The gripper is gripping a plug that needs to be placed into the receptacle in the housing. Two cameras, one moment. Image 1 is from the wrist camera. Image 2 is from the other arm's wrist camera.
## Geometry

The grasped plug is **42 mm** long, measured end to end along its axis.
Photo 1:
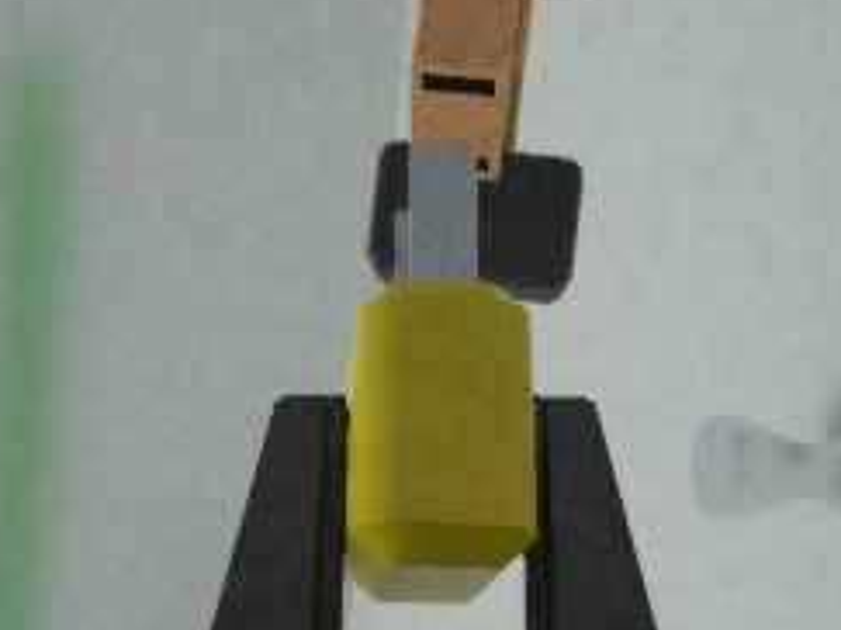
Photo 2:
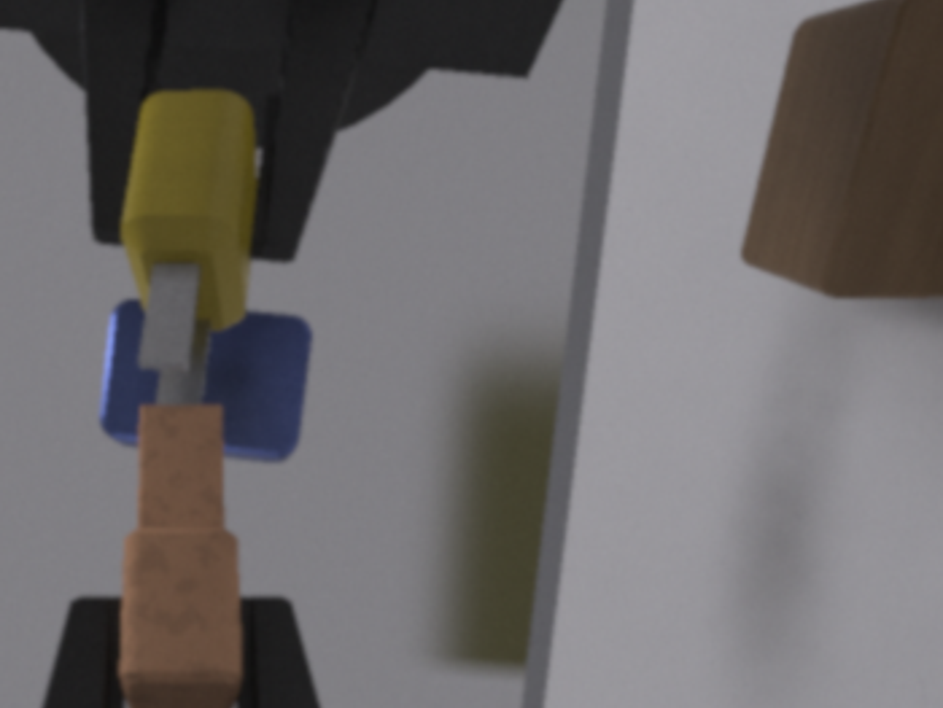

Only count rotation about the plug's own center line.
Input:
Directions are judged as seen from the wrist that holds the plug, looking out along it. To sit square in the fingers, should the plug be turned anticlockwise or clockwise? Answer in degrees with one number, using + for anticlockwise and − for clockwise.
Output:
8
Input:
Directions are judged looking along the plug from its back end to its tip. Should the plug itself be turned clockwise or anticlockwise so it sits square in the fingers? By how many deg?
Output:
Anticlockwise, 8°
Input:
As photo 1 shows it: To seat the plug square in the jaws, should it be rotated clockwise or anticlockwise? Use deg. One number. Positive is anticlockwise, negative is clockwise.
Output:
8
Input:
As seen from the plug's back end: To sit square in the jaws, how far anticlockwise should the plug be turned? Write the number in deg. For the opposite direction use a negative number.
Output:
8
